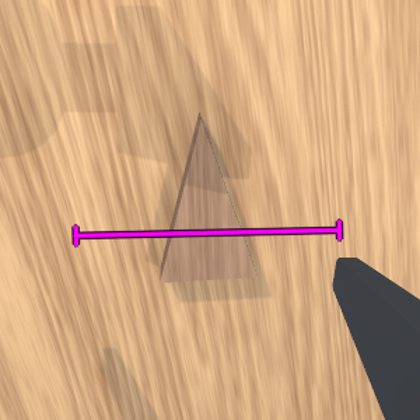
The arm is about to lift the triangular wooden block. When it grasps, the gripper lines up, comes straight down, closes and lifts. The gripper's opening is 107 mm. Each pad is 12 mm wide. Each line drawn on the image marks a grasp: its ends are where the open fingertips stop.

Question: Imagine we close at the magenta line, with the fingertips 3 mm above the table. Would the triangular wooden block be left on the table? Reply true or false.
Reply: false
